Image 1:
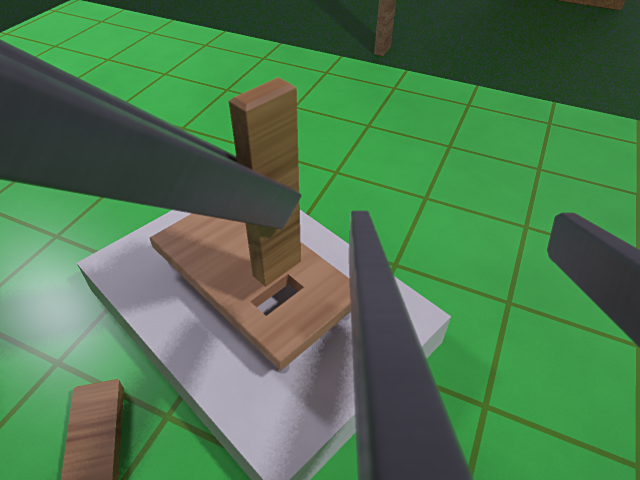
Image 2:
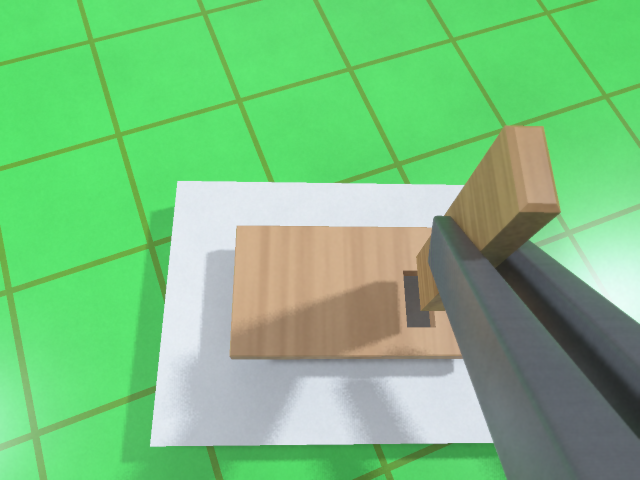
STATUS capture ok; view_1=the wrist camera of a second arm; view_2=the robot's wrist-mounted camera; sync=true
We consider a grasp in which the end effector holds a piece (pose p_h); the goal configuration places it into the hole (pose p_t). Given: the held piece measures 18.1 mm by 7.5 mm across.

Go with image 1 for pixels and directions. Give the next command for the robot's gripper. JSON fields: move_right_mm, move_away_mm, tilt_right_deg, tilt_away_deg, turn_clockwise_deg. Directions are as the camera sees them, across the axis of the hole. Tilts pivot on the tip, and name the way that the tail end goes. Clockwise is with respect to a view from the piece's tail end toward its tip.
{"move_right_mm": -0.7, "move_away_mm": -0.5, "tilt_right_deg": 0, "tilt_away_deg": 0, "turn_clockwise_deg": 0}
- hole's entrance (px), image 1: (277,294)
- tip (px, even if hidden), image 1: (277,270)
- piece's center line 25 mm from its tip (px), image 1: (273,223)
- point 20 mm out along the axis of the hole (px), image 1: (274,261)
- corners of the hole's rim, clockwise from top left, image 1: (250,301), (288,273), (304,287), (266,316)
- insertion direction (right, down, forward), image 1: [-0.01, 0.69, 0.72]
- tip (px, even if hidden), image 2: (429,284)
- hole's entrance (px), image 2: (419,298)
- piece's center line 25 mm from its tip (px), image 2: (452,258)
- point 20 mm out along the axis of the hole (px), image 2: (434,281)
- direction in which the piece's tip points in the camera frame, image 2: [-0.05, 0.36, 0.93]
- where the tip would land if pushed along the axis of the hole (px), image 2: (418,295)
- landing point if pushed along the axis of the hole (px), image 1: (279,293)
